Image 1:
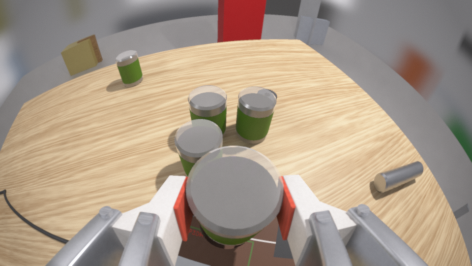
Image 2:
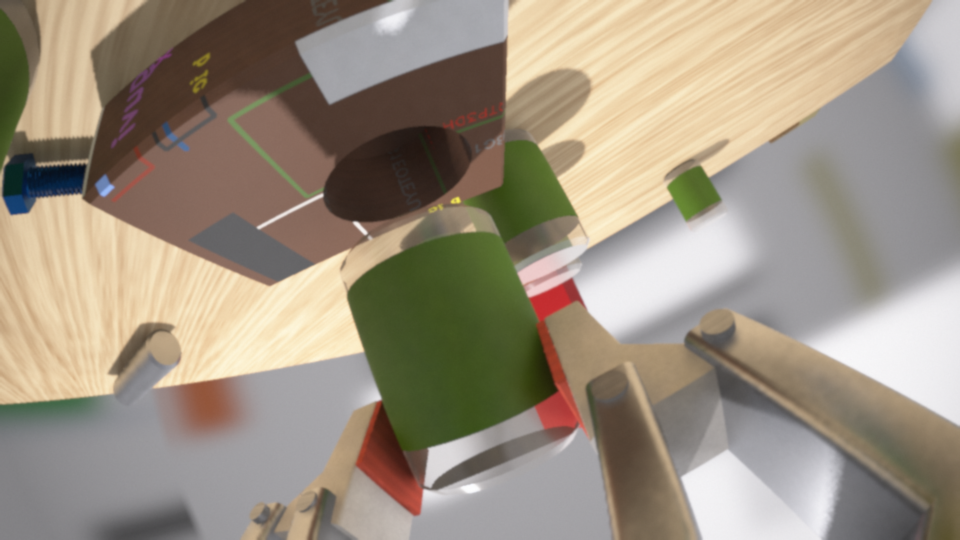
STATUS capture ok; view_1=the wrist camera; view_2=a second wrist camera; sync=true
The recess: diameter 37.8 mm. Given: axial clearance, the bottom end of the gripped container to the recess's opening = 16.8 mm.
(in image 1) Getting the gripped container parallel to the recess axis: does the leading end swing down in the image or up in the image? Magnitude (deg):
0 degrees

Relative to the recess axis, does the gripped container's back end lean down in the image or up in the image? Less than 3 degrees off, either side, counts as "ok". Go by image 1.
ok

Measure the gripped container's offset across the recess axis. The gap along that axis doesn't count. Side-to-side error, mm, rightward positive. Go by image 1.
2.0 mm

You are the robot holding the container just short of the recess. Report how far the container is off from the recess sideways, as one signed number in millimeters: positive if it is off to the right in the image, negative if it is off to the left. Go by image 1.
+2.0 mm

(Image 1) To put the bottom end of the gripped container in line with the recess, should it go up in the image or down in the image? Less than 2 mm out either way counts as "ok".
ok
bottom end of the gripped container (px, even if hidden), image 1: x=230, y=216
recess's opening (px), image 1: x=227, y=222
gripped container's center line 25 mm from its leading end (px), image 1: x=232, y=204
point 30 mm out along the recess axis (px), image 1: x=227, y=210
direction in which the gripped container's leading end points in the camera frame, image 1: [-0.06, 0.64, 0.77]
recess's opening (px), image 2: x=399, y=180
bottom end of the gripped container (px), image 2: x=414, y=244
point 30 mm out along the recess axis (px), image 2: x=444, y=294
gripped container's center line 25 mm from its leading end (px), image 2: x=456, y=349
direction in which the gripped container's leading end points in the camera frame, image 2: [-0.38, -0.89, 0.25]
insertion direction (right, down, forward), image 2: [-0.39, -0.89, 0.24]
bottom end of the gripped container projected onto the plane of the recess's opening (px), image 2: x=392, y=184
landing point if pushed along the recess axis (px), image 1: x=230, y=222
